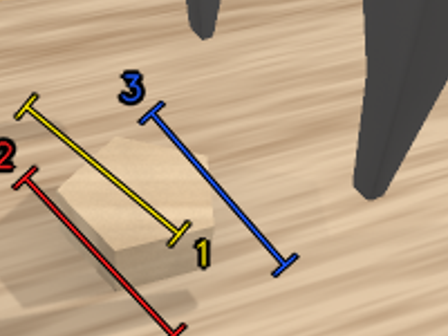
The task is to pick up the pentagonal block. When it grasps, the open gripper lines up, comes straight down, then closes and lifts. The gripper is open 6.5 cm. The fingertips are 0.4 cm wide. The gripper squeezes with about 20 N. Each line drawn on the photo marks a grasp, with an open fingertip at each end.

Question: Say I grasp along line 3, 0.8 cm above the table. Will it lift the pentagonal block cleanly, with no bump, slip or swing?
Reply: No
